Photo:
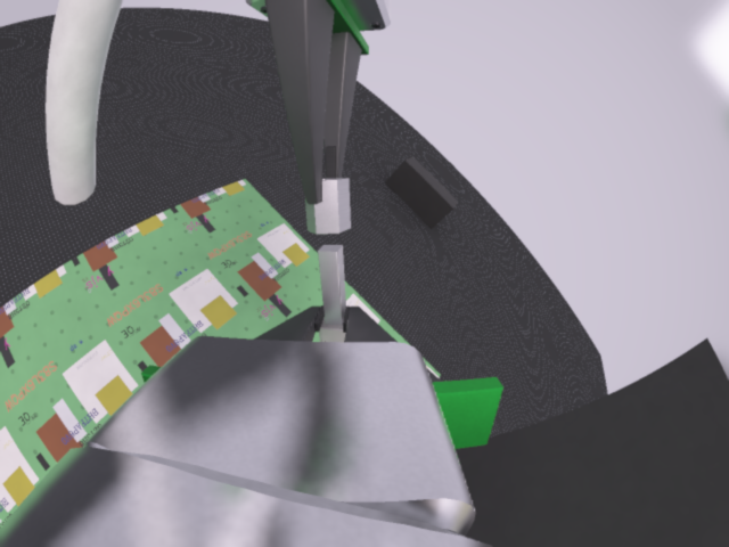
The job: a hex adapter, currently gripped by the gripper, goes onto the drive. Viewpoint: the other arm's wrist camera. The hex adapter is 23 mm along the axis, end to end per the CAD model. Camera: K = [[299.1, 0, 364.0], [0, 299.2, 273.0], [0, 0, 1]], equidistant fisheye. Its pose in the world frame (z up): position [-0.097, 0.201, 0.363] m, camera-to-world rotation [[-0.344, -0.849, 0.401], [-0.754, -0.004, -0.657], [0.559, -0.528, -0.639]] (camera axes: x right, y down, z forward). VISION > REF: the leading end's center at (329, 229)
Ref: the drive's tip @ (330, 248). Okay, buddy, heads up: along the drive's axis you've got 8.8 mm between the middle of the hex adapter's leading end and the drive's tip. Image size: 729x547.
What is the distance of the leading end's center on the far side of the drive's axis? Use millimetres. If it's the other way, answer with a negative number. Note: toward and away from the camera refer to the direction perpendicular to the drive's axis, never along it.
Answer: 0.0
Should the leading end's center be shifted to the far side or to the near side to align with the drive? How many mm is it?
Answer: 0.0 mm
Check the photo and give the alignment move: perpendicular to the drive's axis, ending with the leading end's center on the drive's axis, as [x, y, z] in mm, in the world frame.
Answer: [0.0, 0.0, 0.0]
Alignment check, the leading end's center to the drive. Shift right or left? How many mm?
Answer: 0.0 mm
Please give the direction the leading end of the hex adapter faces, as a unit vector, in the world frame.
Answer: [-0.66, -0.26, -0.71]
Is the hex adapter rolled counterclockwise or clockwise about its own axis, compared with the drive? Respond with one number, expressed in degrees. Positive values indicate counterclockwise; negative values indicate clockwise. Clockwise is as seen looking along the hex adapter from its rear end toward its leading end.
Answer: -16
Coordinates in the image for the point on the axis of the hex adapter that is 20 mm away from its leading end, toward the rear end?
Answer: (326, 185)
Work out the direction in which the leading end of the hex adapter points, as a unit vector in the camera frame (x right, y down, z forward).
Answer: [0.03, 0.93, 0.36]
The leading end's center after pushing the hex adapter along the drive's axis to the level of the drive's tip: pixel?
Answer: (330, 248)
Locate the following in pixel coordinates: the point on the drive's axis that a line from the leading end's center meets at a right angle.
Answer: (329, 229)
